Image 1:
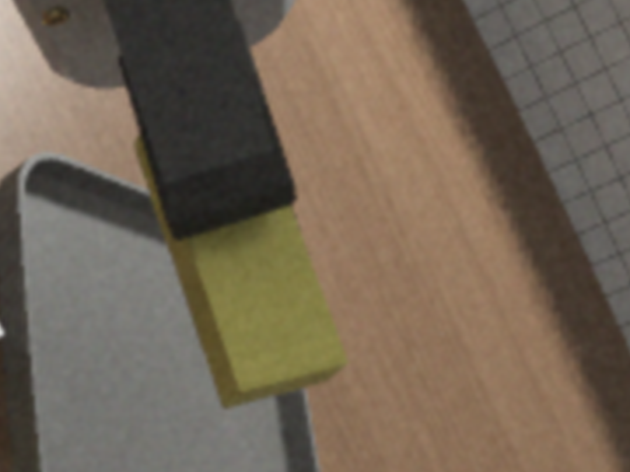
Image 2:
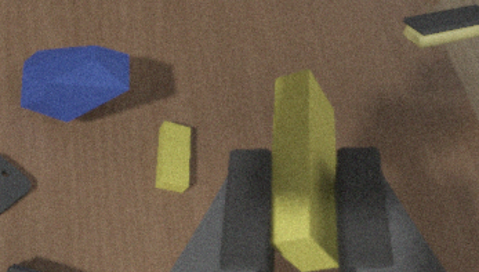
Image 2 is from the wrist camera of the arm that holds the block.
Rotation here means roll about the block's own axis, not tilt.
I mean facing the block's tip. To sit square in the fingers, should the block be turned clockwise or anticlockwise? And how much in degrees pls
Anticlockwise, 22.7°
